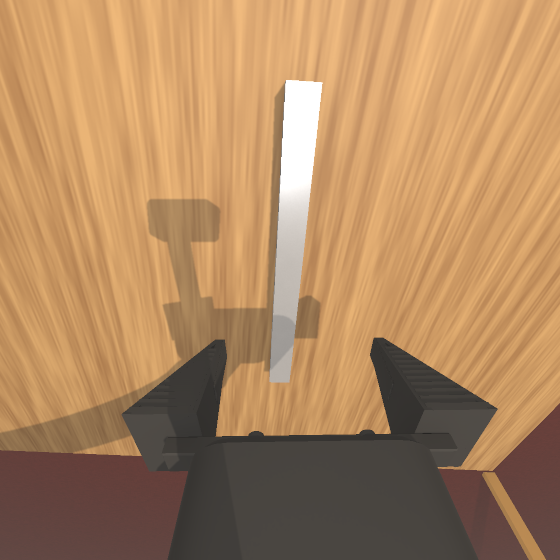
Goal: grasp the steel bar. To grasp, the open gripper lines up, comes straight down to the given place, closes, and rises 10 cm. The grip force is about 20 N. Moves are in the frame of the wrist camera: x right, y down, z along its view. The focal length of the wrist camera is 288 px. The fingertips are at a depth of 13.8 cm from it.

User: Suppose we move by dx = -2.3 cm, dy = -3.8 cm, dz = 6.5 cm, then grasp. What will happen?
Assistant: It's held firmly, and lifts cleanly.

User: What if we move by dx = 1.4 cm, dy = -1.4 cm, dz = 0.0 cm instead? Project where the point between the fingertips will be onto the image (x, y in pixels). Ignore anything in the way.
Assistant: (329, 319)

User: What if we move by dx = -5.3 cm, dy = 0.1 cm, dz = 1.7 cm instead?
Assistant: (198, 341)
